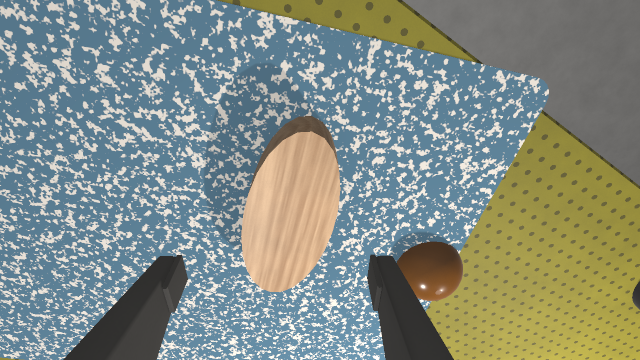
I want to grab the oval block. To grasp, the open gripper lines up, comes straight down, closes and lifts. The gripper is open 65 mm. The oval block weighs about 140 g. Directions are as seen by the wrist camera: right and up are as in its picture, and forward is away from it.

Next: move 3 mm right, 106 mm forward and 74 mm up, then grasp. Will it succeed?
No

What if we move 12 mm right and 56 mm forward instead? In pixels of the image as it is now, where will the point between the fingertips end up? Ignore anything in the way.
[314, 238]

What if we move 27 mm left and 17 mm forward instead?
[217, 255]

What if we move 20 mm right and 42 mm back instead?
[339, 312]

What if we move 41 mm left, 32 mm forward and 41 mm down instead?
[197, 339]

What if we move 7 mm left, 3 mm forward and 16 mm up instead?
[259, 219]

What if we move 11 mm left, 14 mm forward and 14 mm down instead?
[254, 291]

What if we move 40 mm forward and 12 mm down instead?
[288, 269]
